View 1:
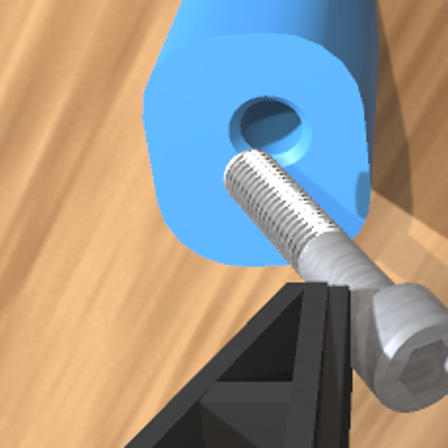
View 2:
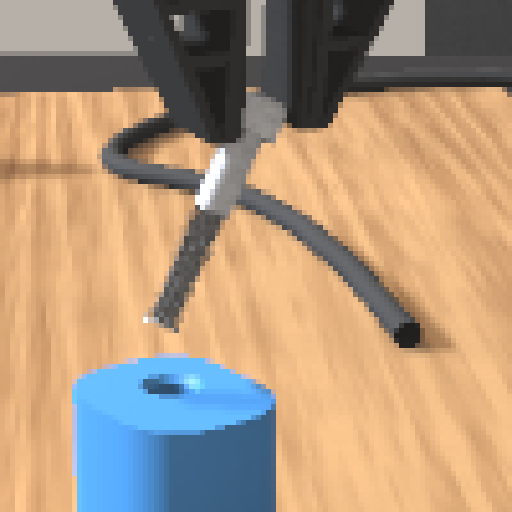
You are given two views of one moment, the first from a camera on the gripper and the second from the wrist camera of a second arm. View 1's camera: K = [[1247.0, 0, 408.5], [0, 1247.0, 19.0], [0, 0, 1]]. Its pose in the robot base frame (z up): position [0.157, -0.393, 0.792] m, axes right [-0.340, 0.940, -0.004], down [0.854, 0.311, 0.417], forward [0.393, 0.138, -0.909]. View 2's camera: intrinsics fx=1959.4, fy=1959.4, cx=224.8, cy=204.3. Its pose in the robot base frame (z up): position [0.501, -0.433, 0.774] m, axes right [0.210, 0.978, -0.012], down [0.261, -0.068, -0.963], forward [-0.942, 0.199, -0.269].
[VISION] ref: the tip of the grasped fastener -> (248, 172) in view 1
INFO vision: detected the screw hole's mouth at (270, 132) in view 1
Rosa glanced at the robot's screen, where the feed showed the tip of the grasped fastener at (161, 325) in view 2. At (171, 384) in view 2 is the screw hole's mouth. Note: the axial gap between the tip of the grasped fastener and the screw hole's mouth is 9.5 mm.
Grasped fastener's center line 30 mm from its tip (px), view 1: (384, 321)
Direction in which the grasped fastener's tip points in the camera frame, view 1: [-0.50, -0.33, 0.80]
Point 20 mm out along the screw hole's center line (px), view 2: (169, 257)
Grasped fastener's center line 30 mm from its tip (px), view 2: (241, 141)
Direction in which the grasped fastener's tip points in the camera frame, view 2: [-0.40, 0.92, -0.05]
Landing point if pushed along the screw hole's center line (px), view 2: (162, 385)
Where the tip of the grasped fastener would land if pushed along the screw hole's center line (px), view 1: (258, 128)
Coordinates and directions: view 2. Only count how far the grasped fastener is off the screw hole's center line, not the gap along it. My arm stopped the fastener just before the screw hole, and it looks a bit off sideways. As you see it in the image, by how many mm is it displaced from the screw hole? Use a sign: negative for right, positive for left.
+1.4 mm
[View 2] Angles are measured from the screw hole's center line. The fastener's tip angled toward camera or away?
toward
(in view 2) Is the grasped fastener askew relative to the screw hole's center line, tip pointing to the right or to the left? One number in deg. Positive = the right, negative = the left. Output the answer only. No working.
-25
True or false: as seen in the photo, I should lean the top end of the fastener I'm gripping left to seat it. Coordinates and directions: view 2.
True
